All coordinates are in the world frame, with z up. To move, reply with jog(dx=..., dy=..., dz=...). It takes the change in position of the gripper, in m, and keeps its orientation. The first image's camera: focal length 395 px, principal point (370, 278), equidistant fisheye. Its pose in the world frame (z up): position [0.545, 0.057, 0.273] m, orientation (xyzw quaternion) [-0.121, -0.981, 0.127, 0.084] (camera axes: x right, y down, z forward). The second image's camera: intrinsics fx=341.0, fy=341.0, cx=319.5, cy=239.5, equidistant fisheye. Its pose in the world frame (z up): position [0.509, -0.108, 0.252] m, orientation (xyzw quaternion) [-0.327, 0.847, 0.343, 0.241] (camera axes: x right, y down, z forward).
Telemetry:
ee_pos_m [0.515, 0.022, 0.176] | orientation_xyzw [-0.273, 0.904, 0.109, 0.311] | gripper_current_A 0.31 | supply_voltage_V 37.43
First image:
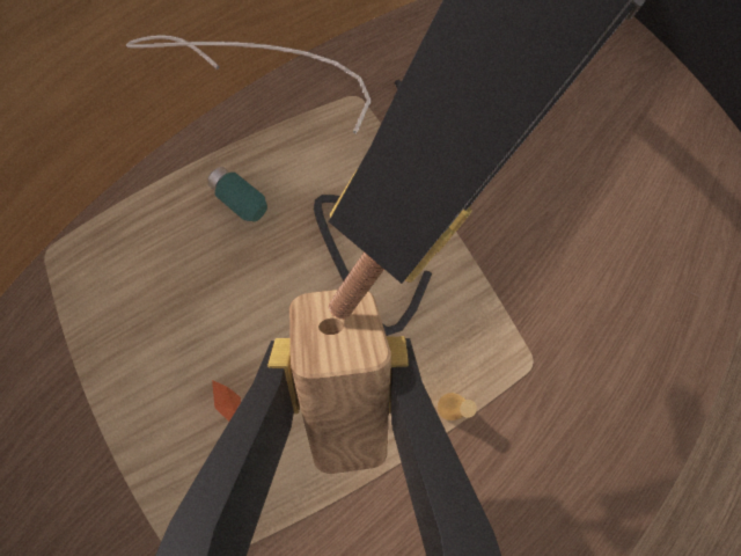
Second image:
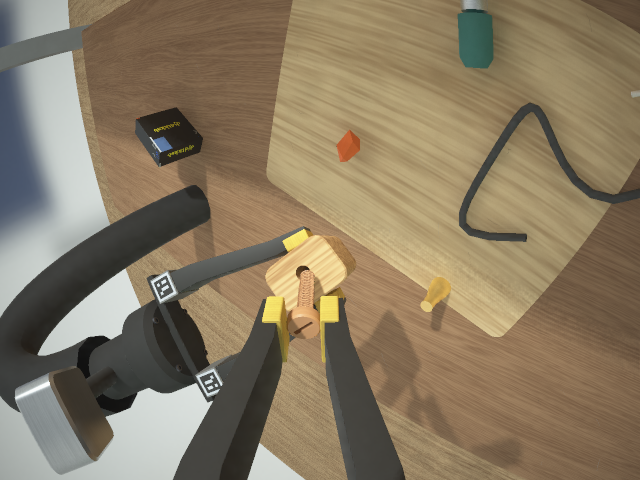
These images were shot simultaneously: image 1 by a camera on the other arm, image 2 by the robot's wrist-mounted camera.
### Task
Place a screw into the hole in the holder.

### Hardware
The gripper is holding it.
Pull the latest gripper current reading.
0.31 A
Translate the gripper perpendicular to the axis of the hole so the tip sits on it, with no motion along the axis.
jog(dx=0.003, dy=0.001, dz=0.001)
